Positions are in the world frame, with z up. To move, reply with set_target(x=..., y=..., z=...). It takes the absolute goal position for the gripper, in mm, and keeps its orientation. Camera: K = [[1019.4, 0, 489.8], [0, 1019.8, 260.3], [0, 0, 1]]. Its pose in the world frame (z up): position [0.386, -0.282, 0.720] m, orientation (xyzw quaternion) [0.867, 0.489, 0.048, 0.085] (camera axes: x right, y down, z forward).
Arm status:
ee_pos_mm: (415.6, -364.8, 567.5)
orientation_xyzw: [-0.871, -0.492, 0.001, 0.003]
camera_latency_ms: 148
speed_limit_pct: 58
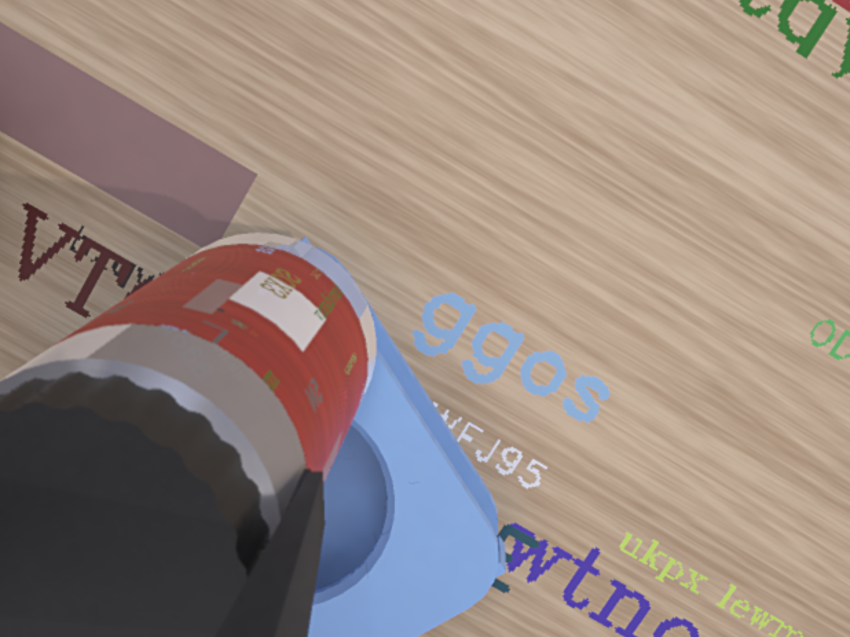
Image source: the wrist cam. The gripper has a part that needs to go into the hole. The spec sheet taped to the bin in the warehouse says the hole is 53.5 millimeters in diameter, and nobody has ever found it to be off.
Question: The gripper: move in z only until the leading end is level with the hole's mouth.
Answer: set_target(x=415.6, y=-364.8, z=564.9)
